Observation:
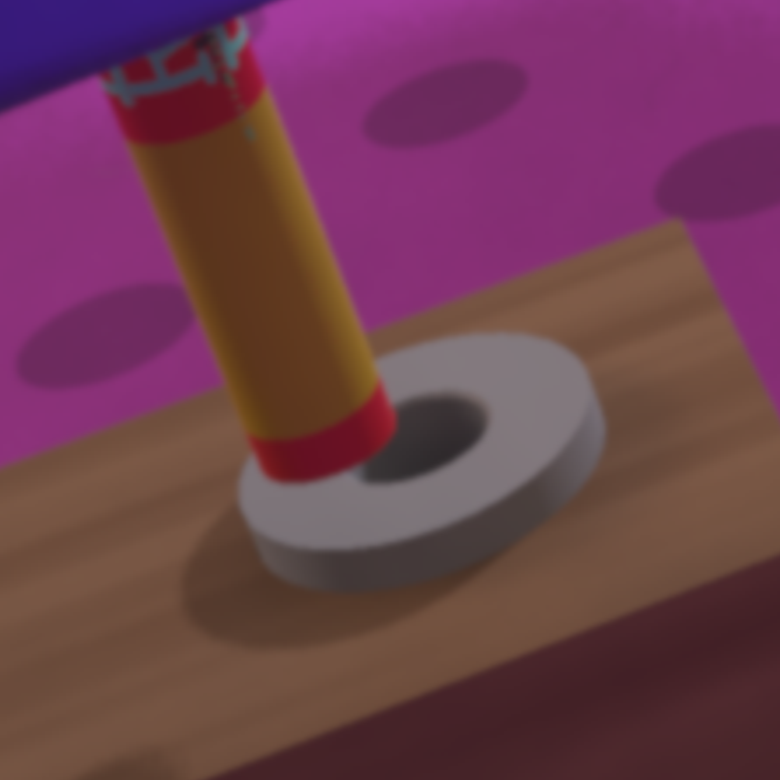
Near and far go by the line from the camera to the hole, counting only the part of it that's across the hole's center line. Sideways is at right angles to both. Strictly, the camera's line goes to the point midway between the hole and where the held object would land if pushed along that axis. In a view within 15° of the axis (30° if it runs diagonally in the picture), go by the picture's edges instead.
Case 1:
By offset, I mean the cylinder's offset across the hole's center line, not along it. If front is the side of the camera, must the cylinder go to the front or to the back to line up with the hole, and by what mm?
To the back, 8.7 mm.
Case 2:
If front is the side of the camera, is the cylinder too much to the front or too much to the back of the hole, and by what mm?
Too much to the front, 8.7 mm.
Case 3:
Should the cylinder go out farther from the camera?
Yes
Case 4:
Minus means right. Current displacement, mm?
4.1 mm
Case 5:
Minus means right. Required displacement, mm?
-4.1 mm
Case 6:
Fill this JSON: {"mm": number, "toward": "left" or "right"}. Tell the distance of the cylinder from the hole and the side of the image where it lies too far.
{"mm": 4.1, "toward": "left"}
